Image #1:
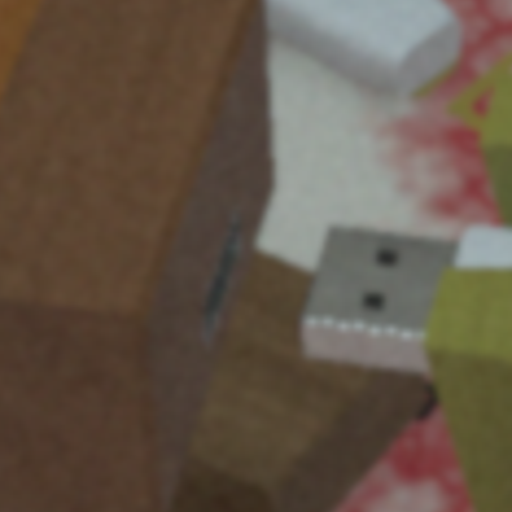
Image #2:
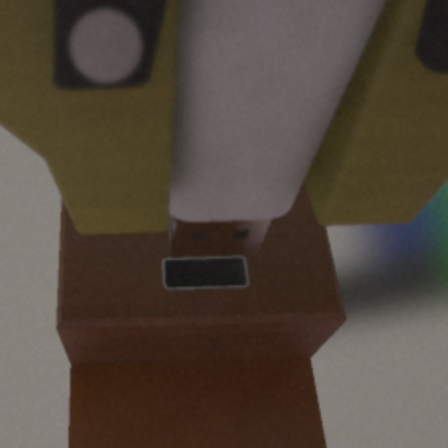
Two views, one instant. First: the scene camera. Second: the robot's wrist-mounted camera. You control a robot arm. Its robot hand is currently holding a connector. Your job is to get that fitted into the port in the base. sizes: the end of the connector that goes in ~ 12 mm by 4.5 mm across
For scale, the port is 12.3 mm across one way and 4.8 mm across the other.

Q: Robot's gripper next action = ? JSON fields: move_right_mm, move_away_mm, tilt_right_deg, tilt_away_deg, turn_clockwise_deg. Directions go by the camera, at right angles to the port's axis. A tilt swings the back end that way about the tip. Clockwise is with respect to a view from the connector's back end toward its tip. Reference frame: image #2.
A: {"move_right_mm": 0.0, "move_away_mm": 0.0, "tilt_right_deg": 0, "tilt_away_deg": 0, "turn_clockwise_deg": 0}
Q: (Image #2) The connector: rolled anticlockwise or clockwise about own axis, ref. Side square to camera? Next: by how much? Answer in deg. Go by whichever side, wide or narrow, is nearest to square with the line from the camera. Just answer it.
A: anticlockwise, 17°
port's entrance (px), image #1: (221, 277)
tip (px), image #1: (315, 289)
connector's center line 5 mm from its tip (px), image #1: (372, 297)
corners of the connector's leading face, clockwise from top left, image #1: (330, 222), (331, 260), (300, 357), (299, 319)
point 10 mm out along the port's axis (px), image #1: (335, 292)
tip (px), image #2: (212, 243)
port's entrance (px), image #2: (205, 272)
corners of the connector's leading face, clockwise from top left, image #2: (168, 231), (253, 228), (257, 256), (169, 259)
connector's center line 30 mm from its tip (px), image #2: (258, 52)
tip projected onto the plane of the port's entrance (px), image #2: (205, 272)
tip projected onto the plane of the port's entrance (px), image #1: (221, 276)
